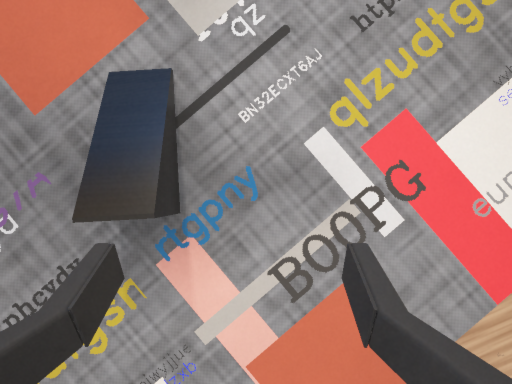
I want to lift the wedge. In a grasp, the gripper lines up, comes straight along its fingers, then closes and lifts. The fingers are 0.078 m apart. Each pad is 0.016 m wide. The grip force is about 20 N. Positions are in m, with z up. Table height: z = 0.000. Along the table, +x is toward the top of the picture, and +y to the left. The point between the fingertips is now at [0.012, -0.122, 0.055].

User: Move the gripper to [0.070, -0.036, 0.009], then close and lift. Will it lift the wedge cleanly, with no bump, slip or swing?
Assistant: No.

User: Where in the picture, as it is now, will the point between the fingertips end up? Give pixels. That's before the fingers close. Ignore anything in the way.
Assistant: [71, 126]

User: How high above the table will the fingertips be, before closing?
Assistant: 0.009 m

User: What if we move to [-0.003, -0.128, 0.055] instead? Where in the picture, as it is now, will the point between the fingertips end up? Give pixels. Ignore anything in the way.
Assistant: [249, 302]

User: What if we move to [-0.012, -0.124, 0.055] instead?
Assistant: [236, 331]

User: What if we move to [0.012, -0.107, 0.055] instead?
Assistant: [188, 261]

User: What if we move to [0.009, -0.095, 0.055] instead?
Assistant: [154, 269]

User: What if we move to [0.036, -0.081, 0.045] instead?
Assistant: [128, 192]

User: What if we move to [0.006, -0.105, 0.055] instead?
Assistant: [182, 278]

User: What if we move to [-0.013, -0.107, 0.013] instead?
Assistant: [208, 294]
